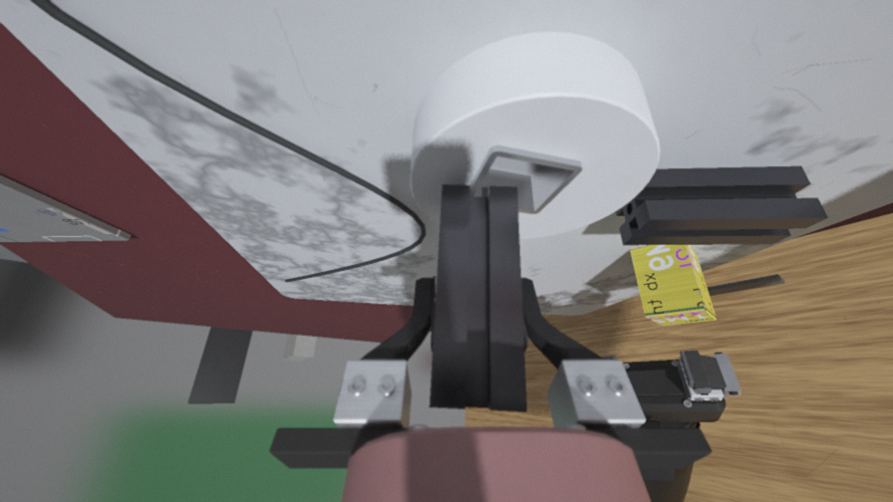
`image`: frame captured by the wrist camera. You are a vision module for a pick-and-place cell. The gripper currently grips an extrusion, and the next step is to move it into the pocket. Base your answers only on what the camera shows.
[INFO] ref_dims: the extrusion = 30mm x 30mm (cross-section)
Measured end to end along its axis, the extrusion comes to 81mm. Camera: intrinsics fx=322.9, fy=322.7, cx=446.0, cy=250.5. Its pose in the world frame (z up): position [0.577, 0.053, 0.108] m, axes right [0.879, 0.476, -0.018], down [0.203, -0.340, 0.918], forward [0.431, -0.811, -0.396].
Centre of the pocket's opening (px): (518, 187)
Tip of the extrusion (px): (476, 204)
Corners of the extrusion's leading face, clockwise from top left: (442, 184), (517, 186), (505, 221), (443, 219)
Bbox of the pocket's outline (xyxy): [470, 156, 574, 211]
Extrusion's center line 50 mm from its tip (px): (475, 318)
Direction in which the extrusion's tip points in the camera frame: [0.04, -0.93, 0.37]
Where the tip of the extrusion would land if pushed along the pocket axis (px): (476, 201)

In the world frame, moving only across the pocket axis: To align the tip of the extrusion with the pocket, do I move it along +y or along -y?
+y

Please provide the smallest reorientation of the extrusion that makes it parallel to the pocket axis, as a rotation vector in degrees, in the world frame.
[-2, 1, 0]

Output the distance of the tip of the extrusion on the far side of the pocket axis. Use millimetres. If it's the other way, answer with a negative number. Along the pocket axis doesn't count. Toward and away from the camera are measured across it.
8.7

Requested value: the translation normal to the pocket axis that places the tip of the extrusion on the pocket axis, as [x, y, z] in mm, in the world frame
[8.7, 17.8, 0.0]

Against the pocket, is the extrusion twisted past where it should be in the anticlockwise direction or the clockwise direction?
anticlockwise

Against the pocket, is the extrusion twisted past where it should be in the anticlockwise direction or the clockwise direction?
anticlockwise

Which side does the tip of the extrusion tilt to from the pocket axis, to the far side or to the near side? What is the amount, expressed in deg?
Near side, 1.1 degrees
